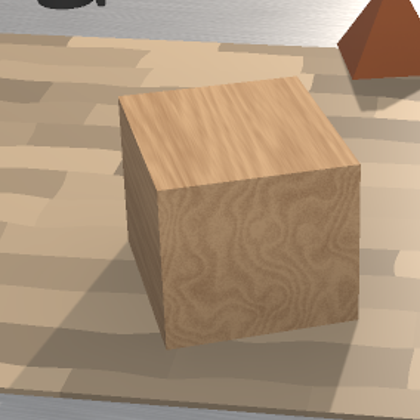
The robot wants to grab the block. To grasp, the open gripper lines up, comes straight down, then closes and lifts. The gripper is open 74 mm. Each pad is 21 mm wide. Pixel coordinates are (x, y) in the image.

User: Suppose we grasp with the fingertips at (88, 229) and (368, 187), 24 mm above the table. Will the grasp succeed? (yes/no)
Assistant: yes
